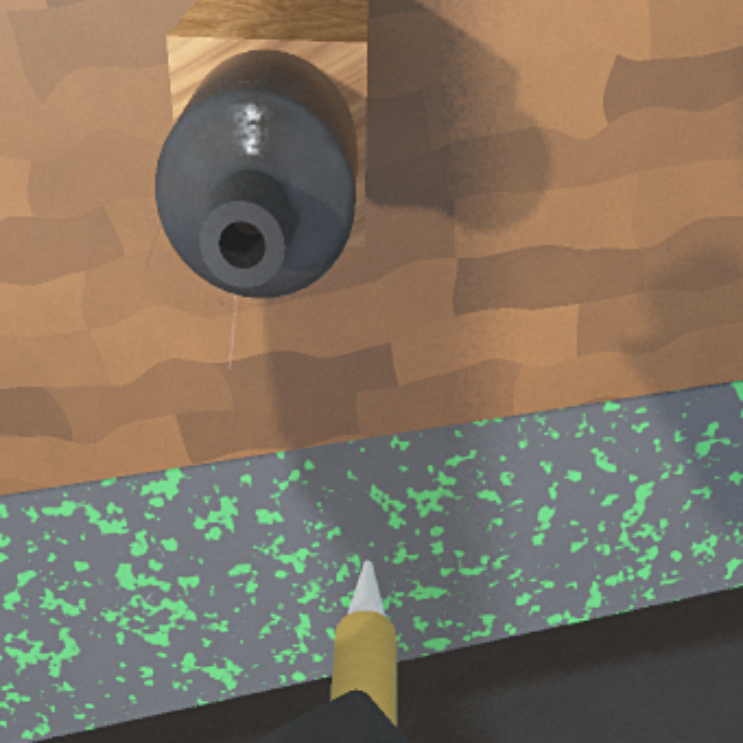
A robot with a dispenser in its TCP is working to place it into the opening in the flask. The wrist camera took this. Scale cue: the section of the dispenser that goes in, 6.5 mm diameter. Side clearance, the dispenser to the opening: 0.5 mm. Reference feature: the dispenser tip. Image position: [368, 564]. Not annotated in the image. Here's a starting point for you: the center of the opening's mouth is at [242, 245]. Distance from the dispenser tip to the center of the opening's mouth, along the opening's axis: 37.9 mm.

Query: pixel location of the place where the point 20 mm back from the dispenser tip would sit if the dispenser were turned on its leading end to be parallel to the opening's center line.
[367, 642]
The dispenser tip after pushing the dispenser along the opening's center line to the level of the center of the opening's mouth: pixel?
[368, 450]
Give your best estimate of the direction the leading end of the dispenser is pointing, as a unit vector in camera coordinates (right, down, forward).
[0.00, -0.59, 0.80]
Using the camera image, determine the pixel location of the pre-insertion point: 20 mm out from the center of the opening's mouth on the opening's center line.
[229, 288]
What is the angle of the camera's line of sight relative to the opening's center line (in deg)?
18°
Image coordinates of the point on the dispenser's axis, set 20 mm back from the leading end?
[365, 639]
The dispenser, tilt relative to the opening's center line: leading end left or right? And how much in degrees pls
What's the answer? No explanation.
Right, 1°
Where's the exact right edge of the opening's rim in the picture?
[265, 248]
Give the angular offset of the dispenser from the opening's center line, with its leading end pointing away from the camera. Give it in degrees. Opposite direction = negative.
1
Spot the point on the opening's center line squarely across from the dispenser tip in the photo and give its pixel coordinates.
[216, 334]
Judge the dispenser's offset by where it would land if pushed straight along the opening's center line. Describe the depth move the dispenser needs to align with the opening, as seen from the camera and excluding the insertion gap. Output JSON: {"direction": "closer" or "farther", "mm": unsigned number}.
{"direction": "closer", "mm": 32.6}
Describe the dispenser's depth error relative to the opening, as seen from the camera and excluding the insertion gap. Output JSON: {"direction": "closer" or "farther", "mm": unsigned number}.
{"direction": "farther", "mm": 32.6}
